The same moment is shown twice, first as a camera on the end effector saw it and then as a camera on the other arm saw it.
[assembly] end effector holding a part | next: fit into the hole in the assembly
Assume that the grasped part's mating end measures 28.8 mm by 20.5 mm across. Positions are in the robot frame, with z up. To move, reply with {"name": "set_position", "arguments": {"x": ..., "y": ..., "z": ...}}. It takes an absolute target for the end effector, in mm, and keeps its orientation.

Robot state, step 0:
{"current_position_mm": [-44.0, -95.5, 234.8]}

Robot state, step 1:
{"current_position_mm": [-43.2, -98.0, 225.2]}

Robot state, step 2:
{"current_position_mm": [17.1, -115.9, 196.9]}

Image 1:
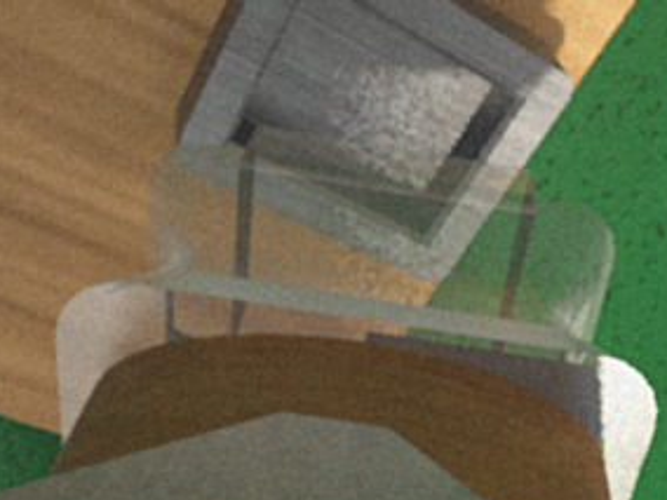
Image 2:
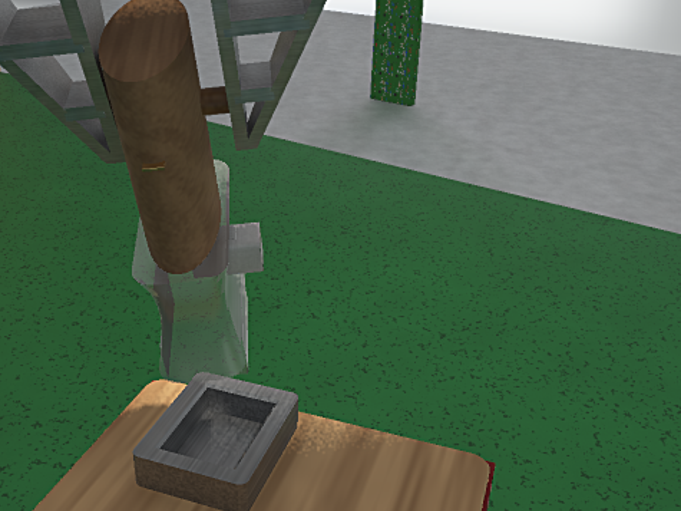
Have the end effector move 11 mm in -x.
{"name": "set_position", "arguments": {"x": 6.1, "y": -115.9, "z": 196.9}}

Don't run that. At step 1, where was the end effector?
[-43.2, -98.0, 225.2]

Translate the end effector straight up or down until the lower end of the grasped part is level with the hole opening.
{"name": "set_position", "arguments": {"x": 17.1, "y": -115.9, "z": 165.7}}
